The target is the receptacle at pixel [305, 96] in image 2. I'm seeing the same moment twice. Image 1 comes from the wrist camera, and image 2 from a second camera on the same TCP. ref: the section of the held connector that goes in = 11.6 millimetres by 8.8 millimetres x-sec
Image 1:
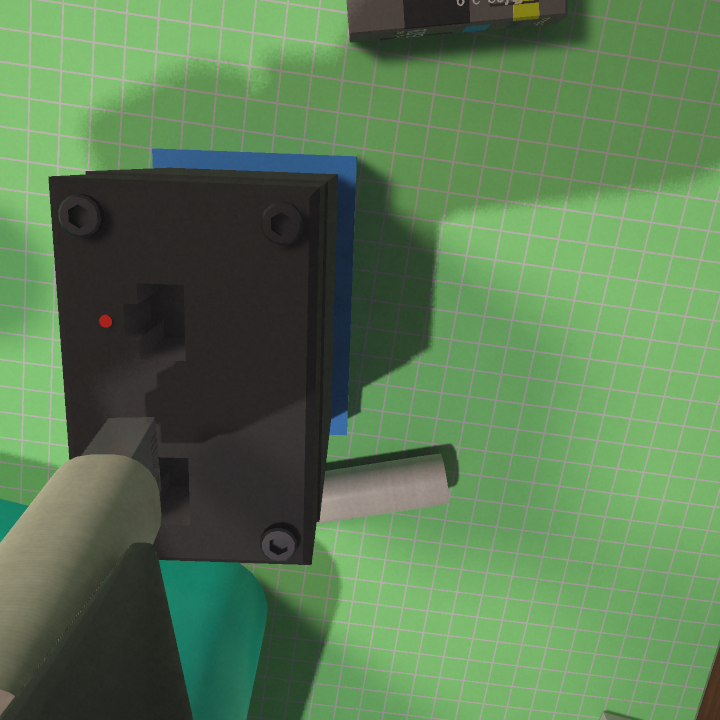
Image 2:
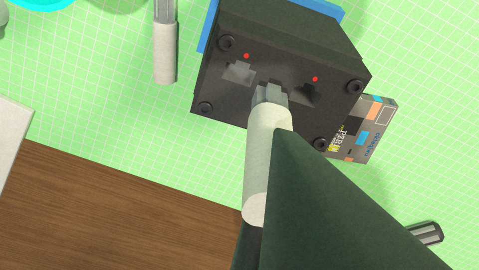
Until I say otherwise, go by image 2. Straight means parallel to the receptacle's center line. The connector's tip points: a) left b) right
b
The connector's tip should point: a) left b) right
a
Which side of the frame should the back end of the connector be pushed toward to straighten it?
Right
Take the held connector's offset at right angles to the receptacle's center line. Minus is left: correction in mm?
13.6 mm
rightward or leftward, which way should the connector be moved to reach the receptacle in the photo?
rightward
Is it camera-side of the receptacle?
Yes.
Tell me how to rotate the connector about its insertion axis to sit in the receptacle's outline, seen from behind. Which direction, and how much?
Clockwise, 2 degrees
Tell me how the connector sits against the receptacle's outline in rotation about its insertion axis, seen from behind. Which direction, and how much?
Counterclockwise, 2 degrees
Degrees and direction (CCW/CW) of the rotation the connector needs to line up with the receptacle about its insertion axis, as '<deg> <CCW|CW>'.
2 CW
